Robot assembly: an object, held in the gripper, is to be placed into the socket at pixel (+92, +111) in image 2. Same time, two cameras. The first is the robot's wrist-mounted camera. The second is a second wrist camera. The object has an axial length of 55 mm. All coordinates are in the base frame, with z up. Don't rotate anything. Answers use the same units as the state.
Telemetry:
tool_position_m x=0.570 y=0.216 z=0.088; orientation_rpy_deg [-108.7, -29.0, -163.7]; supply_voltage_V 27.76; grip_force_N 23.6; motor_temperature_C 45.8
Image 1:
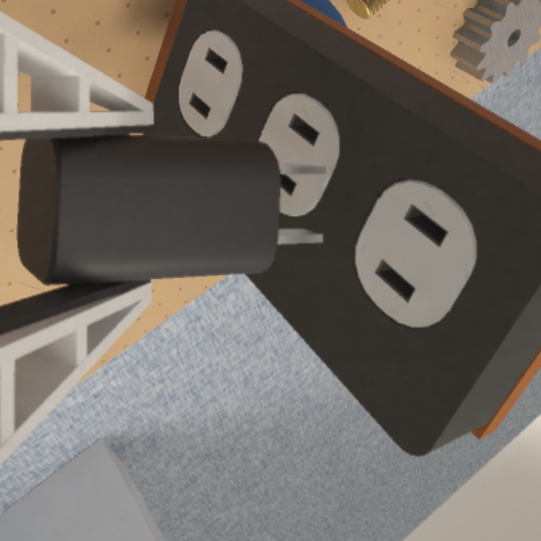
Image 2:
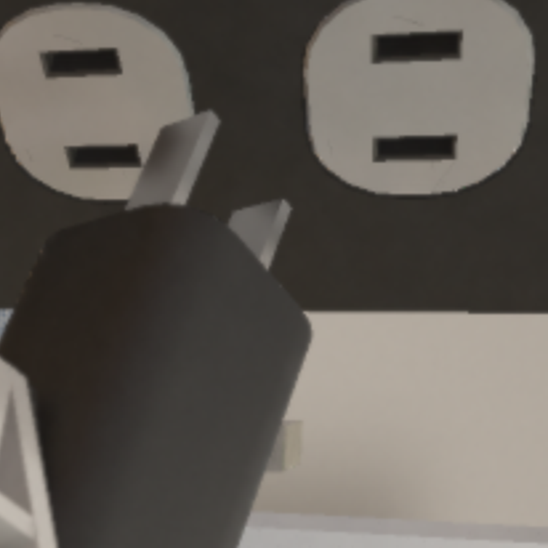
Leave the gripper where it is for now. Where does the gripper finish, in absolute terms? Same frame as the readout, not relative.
x=0.570 y=0.216 z=0.088
